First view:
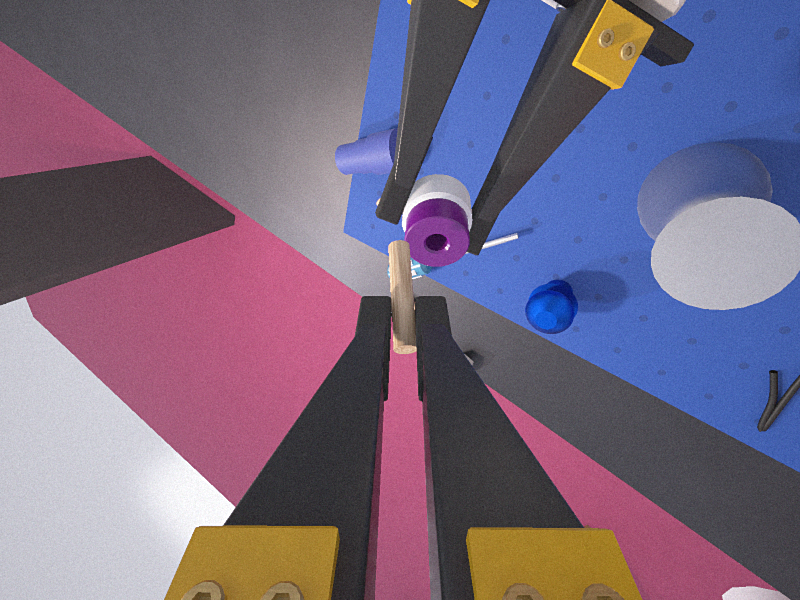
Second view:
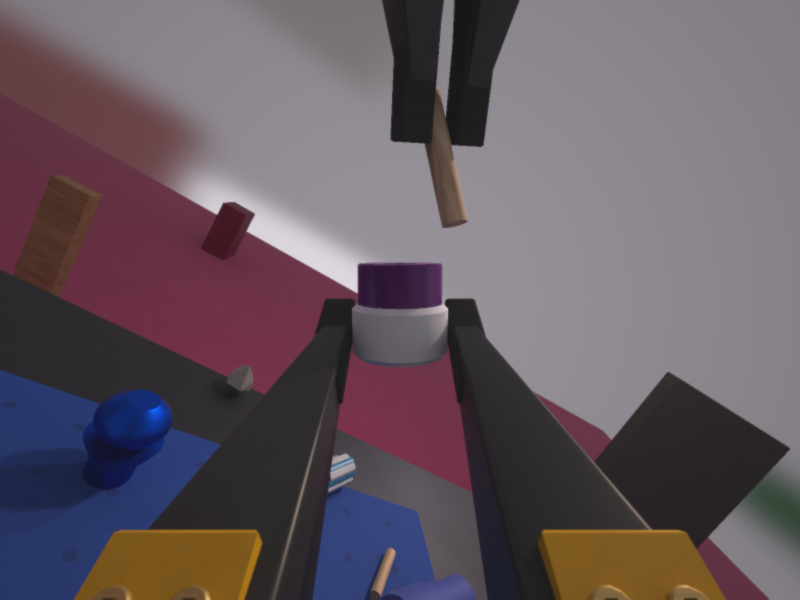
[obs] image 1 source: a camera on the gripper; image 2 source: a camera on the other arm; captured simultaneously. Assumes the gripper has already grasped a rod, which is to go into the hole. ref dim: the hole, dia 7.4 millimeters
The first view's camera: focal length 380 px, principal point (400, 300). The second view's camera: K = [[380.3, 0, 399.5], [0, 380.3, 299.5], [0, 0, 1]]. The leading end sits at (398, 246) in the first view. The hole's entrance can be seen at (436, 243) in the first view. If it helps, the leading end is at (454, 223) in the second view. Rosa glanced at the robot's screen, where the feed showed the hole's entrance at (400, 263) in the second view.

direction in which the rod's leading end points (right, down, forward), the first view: [-0.06, -0.88, 0.46]
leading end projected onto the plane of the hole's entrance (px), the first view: (400, 226)
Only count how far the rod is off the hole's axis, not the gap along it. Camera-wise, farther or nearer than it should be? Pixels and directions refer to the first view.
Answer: Nearer
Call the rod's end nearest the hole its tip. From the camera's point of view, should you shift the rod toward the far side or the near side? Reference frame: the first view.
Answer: The far side
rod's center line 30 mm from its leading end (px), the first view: (405, 337)
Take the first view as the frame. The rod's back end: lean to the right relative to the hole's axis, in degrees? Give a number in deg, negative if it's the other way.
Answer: 6.7
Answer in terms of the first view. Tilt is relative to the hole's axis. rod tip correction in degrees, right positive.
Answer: 6.7
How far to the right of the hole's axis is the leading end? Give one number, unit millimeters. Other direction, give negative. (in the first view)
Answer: -12.0
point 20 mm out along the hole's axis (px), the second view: (400, 182)
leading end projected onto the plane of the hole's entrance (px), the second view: (454, 263)
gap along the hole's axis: 9.8 mm
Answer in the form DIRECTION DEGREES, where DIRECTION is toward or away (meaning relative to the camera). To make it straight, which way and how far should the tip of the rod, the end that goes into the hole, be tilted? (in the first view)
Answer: away 13.6
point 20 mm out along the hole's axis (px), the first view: (436, 287)
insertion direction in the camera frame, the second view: [0.00, 0.99, 0.12]
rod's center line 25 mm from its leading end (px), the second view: (434, 128)
